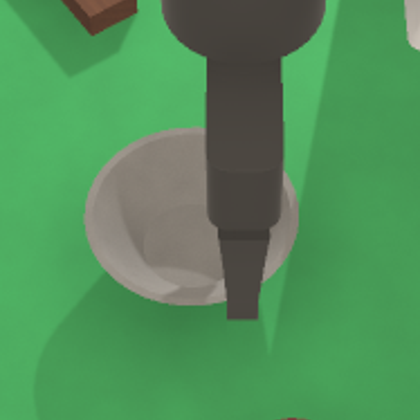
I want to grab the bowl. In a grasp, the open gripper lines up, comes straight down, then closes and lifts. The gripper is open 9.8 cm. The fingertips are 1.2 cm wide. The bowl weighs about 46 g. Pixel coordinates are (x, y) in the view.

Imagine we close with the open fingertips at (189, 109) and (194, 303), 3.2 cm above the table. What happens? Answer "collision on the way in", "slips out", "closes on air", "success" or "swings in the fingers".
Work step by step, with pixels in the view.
Way in: clear.
Between the pads: nothing. They close 0.3 cm short of it.
Answer: closes on air
